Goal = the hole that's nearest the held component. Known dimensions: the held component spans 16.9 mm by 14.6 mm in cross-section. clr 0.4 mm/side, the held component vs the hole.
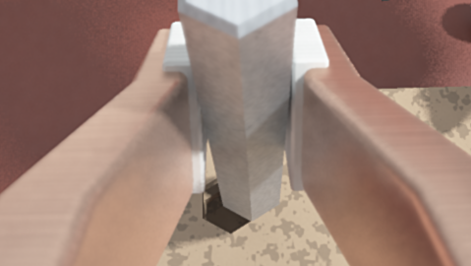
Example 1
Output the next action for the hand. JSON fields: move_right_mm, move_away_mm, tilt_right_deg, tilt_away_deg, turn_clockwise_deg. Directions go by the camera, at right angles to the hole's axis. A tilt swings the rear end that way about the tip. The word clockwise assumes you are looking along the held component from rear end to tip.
{"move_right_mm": -5.7, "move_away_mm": -0.1, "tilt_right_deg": 2, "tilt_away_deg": 1, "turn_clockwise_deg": 0}

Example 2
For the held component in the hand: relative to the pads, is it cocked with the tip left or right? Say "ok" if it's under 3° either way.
ok
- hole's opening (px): [230, 201]
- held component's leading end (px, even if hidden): [250, 190]
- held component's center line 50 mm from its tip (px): [246, 121]
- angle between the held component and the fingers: 52°
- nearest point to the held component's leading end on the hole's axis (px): [229, 190]
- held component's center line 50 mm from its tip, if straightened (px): [253, 116]
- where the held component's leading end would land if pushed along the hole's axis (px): [250, 200]
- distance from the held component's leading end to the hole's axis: 5.7 mm
